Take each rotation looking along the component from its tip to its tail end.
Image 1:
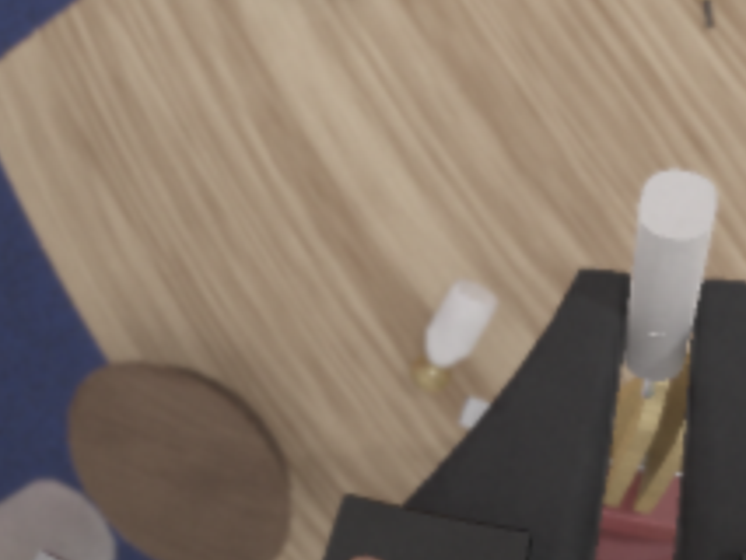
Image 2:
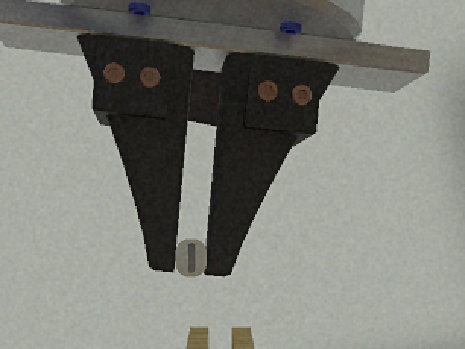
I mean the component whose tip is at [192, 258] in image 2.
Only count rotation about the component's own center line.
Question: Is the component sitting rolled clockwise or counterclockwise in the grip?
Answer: counterclockwise
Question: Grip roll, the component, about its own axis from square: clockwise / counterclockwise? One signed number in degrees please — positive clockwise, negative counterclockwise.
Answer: -5
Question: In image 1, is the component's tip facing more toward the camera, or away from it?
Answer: away
